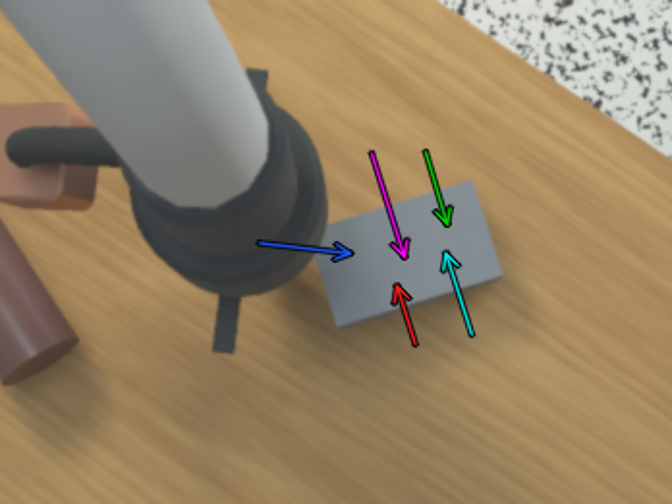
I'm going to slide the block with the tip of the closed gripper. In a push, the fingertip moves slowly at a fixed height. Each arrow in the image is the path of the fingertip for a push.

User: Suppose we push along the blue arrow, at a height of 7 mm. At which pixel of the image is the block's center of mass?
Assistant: (404, 257)

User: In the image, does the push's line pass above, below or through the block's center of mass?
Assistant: Through it

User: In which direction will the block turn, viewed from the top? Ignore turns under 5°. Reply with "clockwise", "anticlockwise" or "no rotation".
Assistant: no rotation
